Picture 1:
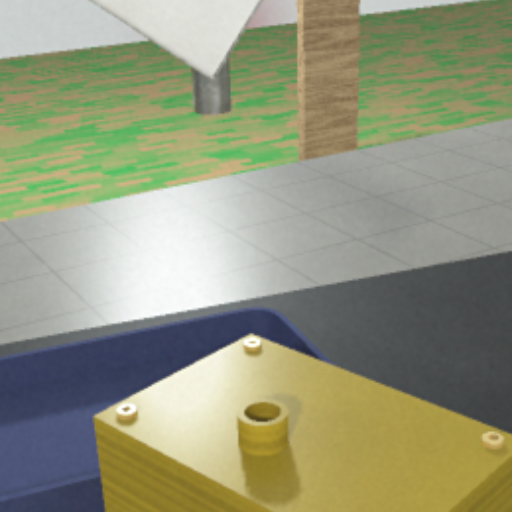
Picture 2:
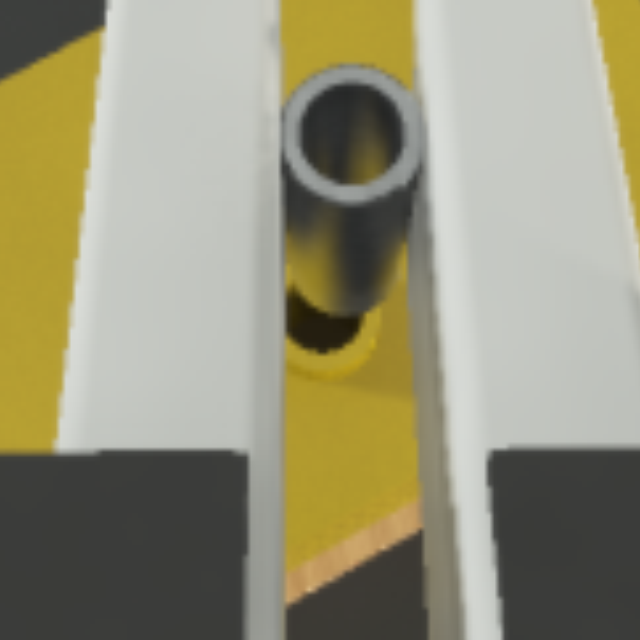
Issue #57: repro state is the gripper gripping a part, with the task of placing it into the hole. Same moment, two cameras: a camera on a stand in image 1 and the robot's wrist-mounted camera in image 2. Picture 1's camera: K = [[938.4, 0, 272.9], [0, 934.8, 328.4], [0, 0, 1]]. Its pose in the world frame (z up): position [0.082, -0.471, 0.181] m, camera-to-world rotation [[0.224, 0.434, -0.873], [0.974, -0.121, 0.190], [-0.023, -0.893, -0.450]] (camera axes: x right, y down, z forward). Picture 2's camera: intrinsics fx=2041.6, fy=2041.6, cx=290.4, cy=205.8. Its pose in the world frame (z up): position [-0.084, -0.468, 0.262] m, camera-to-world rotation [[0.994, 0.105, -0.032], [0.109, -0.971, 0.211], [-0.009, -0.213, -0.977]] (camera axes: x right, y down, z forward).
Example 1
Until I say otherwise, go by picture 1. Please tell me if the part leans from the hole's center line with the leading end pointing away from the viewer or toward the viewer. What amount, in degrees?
0°

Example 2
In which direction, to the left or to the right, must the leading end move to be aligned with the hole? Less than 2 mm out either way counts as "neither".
right

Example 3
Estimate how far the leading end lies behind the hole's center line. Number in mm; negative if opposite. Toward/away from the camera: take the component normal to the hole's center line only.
-3

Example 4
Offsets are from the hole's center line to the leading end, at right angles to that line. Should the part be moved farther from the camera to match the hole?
Yes
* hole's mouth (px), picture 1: (262, 411)
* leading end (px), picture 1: (212, 110)
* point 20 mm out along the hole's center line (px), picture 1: (259, 328)
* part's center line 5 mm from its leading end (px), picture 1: (211, 82)
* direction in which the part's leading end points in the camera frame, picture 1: [0.02, 0.90, 0.44]
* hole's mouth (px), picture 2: (322, 311)
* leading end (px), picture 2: (345, 260)
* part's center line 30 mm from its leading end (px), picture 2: (351, 137)
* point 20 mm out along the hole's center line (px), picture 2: (323, 271)
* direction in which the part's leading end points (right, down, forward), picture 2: [0.02, 0.21, 0.98]
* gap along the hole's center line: 66 mm
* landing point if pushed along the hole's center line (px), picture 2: (333, 395)
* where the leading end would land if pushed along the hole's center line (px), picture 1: (228, 421)
